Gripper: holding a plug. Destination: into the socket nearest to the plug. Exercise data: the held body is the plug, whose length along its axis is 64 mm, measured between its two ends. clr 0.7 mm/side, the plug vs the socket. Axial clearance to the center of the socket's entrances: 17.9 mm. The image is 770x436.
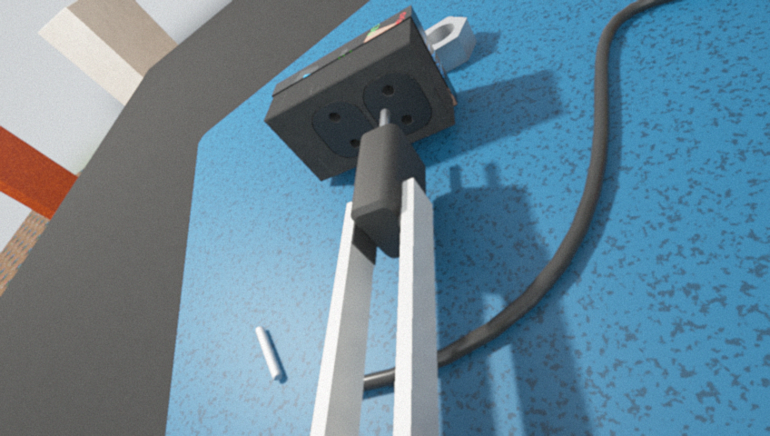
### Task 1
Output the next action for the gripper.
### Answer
It's lined up and straight, so push it straight in.

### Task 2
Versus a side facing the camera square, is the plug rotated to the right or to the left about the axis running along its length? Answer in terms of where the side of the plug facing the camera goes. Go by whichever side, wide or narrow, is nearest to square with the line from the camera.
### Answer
left
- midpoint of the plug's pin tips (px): (396, 127)
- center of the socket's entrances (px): (397, 105)
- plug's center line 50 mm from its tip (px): (391, 205)
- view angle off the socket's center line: 33°
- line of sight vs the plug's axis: 36°
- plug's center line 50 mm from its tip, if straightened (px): (391, 206)
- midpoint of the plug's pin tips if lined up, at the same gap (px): (396, 127)
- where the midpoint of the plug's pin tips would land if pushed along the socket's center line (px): (397, 105)
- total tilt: 0°
